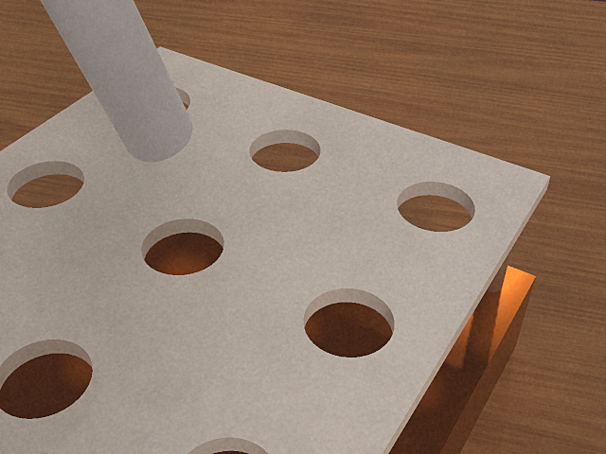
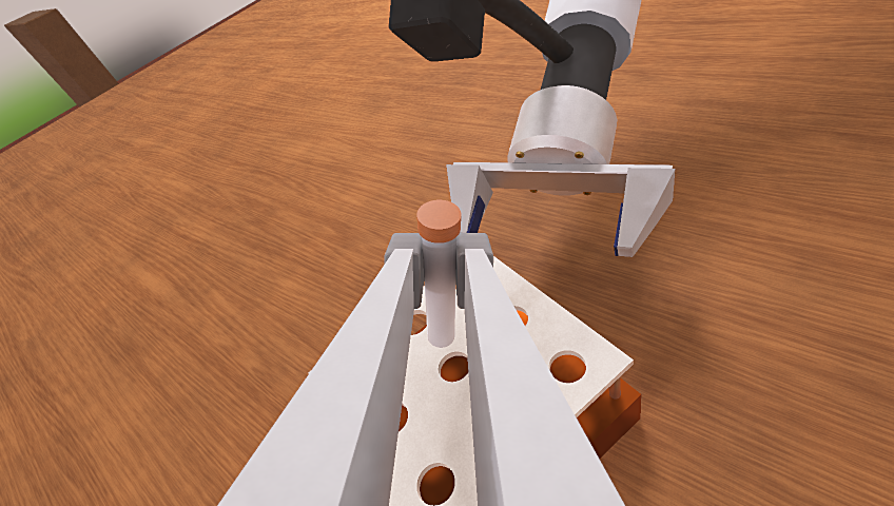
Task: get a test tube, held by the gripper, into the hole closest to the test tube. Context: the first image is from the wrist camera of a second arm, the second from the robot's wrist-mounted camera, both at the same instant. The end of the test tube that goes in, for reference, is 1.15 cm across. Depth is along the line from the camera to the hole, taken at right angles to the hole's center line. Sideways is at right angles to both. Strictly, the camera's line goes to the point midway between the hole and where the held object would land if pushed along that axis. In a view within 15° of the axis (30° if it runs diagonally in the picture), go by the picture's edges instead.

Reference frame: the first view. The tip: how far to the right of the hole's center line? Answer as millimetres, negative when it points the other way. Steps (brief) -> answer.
Tip at [162, 140], hole at [182, 245]
Gap along the axis ≈ 24.3 mm
Pushed straight in, it lands at [178, 247]
Its miss has a component of 4.8 px left
Scale that way ≈ 5.43 px/mm
Offset = 4.8 / 5.43 = 0.9 mm
Answer: -0.9
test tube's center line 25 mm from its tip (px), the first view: [93, 11]
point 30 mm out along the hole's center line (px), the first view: [163, 110]
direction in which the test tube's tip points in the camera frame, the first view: [0.26, 0.65, 0.71]
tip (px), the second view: [441, 337]
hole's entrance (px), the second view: [454, 366]
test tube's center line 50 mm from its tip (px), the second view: [439, 255]
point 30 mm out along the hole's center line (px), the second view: [435, 329]
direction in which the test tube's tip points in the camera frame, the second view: [0.00, 0.69, 0.72]
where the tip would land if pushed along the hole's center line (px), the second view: [456, 366]
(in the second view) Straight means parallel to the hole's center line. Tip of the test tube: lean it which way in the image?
Right
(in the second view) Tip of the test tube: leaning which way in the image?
Left
